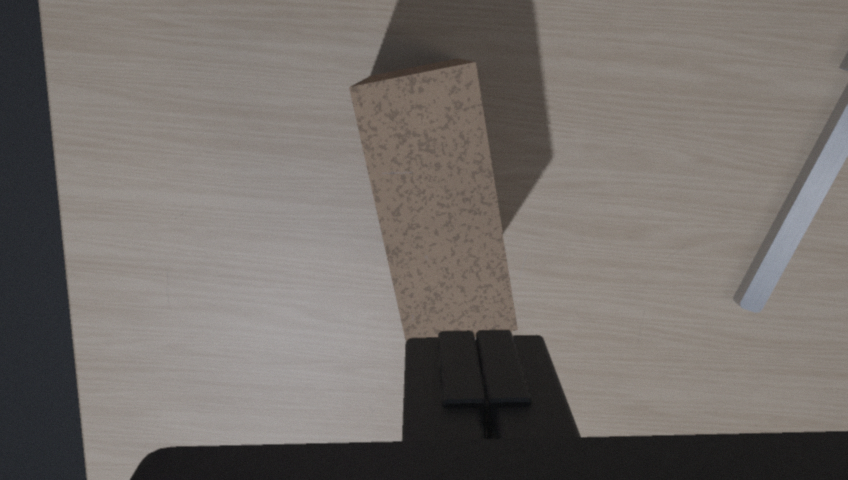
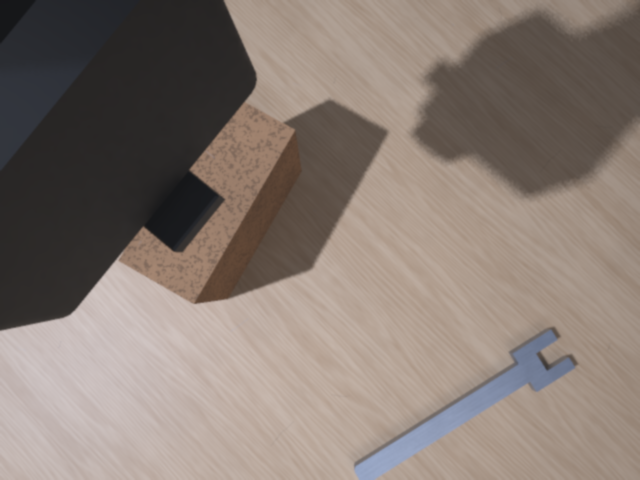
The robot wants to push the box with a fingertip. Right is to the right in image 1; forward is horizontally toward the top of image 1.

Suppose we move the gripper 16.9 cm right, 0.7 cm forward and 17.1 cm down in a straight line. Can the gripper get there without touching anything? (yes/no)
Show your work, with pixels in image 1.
Path of the gripper's tip: (474, 357) to (798, 166)
Height above the table: 19.2 cm to 2.1 cm
Nothing is in the way.
Answer: yes
